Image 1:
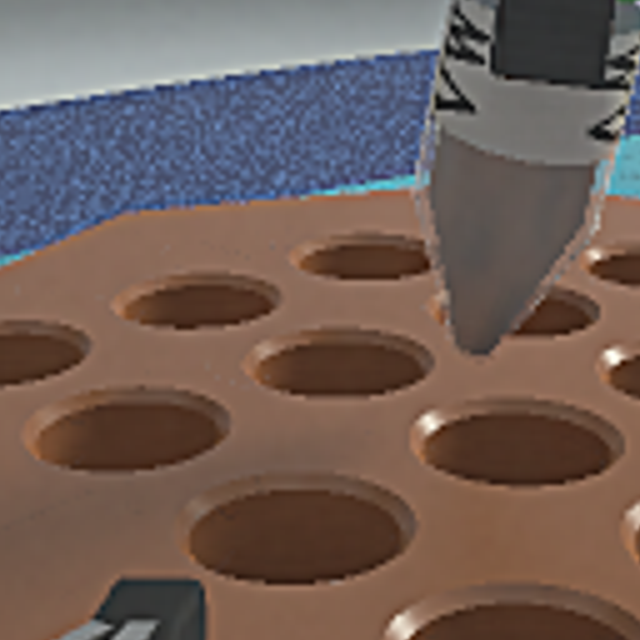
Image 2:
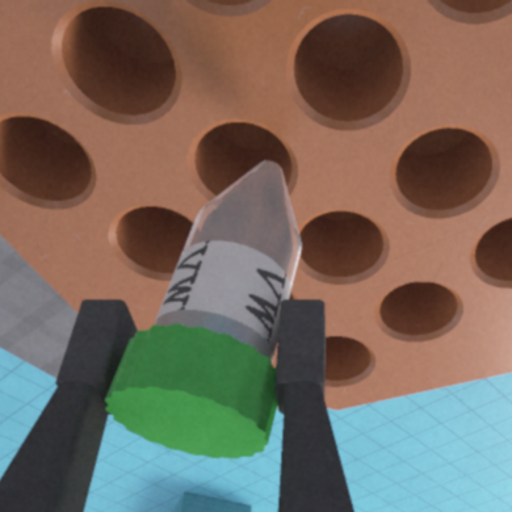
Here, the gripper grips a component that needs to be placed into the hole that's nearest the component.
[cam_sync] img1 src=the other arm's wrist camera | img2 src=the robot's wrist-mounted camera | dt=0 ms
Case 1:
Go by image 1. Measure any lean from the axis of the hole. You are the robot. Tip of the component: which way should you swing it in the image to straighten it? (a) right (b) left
a
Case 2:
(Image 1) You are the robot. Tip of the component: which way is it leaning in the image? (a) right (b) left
b
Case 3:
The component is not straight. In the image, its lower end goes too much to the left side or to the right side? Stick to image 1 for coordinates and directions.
left
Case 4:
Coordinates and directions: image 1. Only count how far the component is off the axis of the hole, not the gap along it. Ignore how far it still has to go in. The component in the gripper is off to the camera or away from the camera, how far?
Away from the camera, 10 mm.
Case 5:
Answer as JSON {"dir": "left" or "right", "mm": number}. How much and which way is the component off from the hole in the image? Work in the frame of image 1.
{"dir": "left", "mm": 8}
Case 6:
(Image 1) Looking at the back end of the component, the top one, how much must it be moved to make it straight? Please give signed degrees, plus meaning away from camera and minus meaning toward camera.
+9°
